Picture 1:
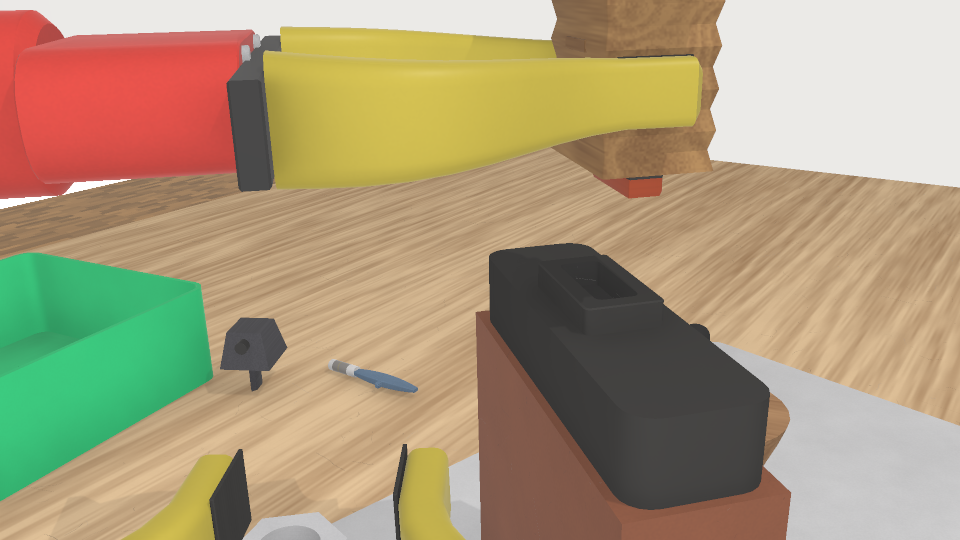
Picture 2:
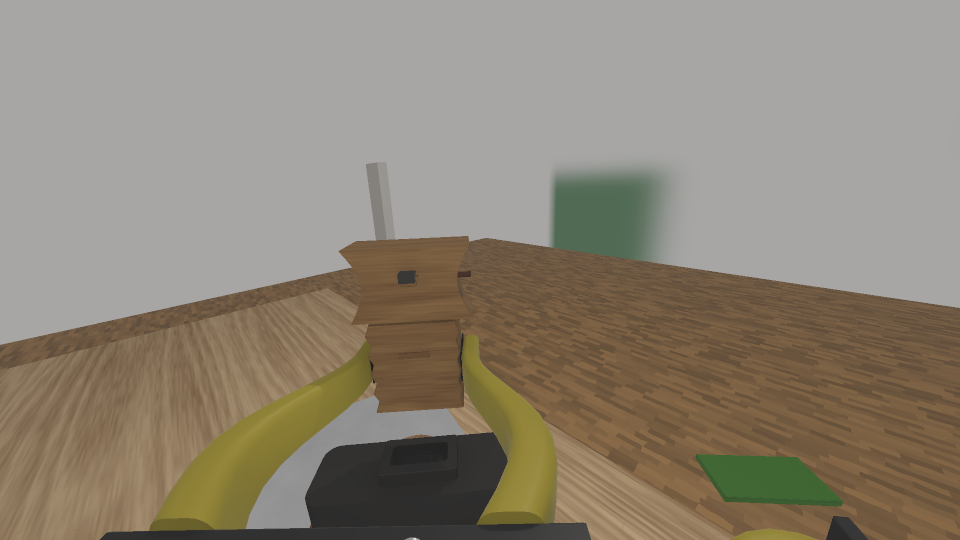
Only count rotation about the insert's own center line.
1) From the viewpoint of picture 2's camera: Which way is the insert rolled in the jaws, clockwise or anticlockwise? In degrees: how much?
anticlockwise, 3.1°
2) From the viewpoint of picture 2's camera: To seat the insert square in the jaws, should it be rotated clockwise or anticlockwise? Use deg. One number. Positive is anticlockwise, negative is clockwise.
-3.1
